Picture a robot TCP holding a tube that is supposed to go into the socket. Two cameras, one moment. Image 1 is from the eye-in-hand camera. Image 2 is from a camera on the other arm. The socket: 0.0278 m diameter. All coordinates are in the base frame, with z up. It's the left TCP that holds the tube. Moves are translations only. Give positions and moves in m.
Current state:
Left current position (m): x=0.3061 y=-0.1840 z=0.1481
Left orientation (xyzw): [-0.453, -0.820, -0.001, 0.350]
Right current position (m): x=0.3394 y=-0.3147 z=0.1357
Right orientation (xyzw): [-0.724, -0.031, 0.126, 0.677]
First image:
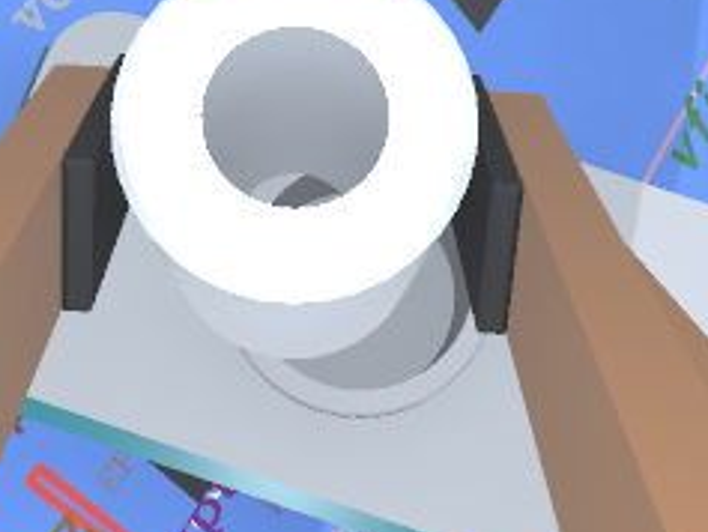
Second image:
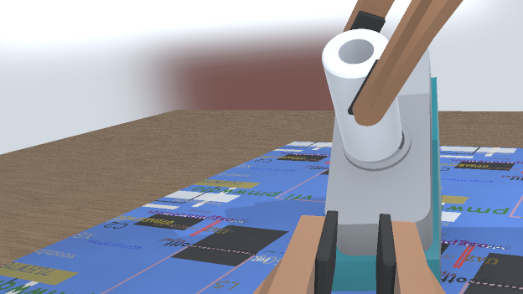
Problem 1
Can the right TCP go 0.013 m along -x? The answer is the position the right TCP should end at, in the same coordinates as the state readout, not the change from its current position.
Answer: x=0.3264 y=-0.3147 z=0.1357
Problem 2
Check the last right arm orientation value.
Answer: [-0.724, -0.031, 0.126, 0.677]
